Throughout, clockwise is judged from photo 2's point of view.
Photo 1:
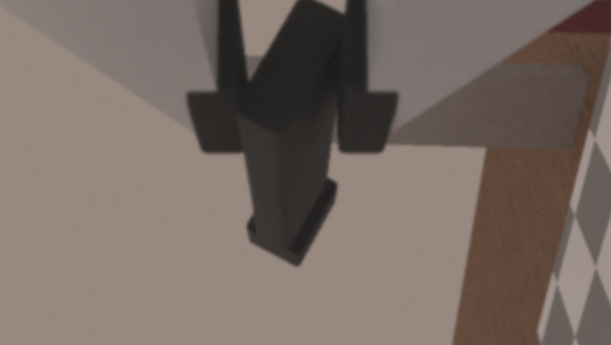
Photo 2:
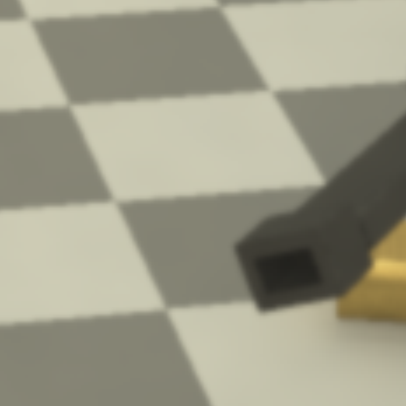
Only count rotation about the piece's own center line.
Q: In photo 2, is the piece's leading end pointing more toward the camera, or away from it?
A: toward

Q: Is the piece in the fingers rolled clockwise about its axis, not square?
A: no

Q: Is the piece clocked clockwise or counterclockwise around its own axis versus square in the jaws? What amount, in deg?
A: counterclockwise, 28°
